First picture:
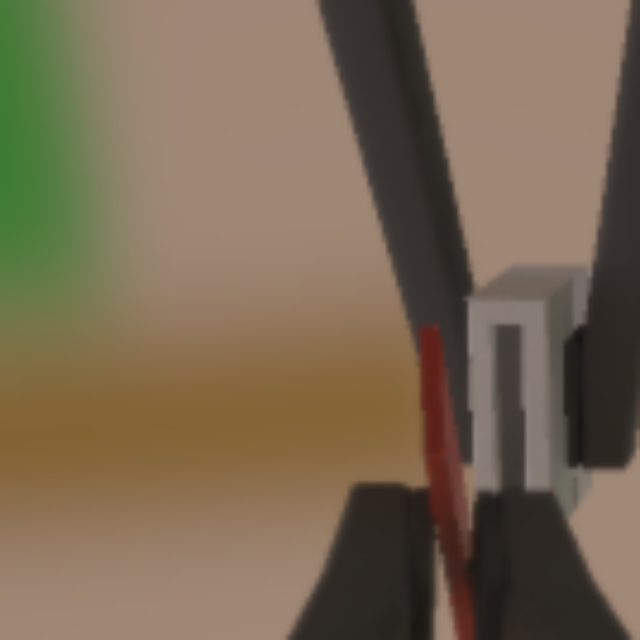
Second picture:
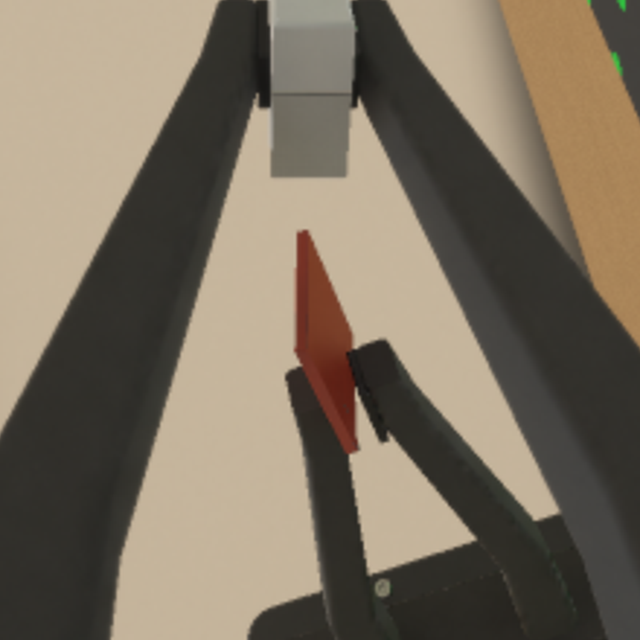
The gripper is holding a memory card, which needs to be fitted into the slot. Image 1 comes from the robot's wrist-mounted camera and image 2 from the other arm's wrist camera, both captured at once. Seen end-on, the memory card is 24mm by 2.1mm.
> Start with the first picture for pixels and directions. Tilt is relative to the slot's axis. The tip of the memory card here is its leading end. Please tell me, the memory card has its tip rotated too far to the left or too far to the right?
Too far to the left.

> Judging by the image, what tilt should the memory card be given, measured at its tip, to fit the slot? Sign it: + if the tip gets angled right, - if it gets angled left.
19°

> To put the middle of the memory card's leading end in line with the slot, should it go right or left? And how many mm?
0.3 mm right

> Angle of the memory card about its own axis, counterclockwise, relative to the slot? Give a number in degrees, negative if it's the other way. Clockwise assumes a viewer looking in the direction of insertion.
5

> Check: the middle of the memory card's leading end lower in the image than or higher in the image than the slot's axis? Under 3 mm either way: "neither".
higher

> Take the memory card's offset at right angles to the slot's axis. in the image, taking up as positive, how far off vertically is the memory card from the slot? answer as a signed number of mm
+7.4 mm

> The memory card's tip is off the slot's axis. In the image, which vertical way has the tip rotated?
Up

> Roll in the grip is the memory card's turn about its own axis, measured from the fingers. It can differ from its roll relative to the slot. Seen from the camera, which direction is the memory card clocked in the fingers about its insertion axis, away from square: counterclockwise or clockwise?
counterclockwise

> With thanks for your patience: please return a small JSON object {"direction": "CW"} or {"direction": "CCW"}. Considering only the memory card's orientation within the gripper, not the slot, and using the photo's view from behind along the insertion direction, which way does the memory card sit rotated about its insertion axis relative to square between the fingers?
{"direction": "CCW"}
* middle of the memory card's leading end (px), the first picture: (445, 425)
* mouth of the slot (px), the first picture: (510, 422)
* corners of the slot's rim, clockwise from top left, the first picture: (494, 326), (520, 326), (526, 515), (501, 513)
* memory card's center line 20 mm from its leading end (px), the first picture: (450, 509)
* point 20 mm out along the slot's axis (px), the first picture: (466, 468)
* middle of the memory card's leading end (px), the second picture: (301, 286)
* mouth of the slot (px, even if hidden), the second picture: (302, 118)
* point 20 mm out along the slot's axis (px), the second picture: (299, 220)
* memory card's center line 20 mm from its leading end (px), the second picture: (333, 354)
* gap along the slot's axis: 27.7 mm
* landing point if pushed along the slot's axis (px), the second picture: (306, 145)
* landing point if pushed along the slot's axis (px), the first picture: (509, 366)
